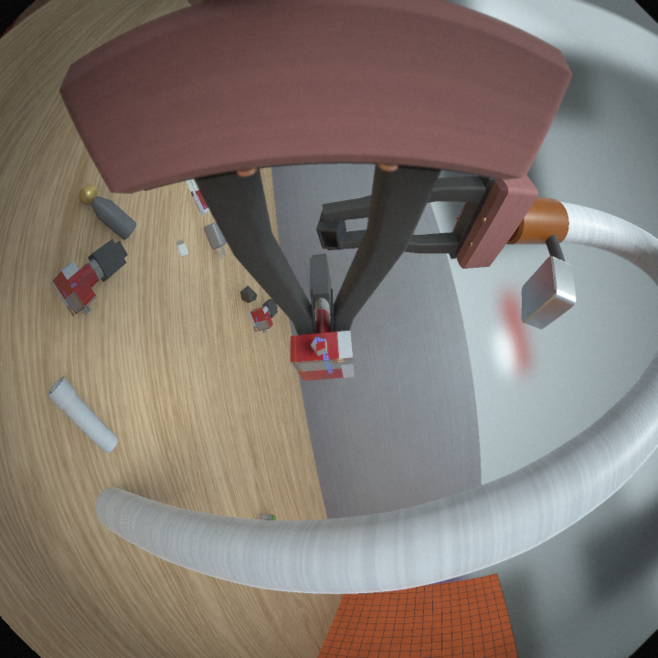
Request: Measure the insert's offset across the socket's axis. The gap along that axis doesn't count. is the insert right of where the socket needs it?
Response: no
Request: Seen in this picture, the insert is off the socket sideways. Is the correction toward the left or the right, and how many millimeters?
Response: Toward the right, 2 mm
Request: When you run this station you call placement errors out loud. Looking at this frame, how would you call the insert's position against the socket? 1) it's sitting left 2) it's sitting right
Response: 1
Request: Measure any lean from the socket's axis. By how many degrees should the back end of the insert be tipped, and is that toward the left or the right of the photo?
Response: 13.5°, toward the left.
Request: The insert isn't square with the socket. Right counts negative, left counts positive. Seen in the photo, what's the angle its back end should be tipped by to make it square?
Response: 13.5°
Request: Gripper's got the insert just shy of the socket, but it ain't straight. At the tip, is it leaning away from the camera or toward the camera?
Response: Away
